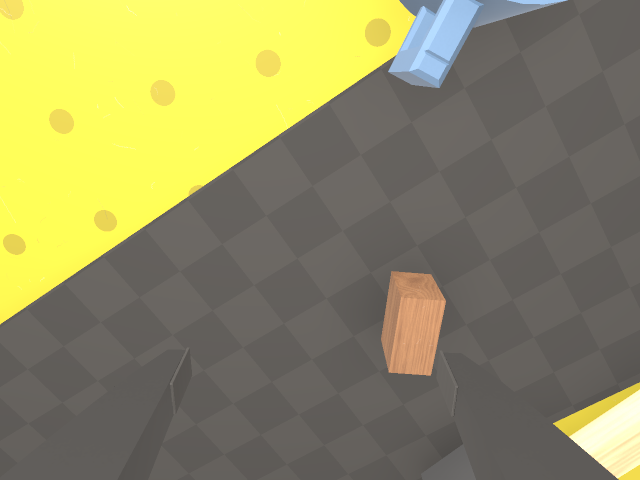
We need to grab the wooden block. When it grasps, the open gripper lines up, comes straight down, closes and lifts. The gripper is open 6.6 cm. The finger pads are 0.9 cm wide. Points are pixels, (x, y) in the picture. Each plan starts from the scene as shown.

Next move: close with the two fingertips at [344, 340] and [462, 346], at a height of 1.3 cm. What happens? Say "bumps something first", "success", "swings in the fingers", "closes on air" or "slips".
success

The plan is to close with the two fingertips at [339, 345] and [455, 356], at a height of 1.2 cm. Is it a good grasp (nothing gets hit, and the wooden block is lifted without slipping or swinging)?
Yes.

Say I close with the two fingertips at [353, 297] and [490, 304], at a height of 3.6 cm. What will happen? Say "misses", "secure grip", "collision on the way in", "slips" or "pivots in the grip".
misses

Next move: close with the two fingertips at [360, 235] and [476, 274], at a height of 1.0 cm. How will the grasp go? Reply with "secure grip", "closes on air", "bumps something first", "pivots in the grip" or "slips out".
closes on air

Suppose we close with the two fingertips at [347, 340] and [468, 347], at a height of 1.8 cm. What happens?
It's held firmly, and lifts cleanly.

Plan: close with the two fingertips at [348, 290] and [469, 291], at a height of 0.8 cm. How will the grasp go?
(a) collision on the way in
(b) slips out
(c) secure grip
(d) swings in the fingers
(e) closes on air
c
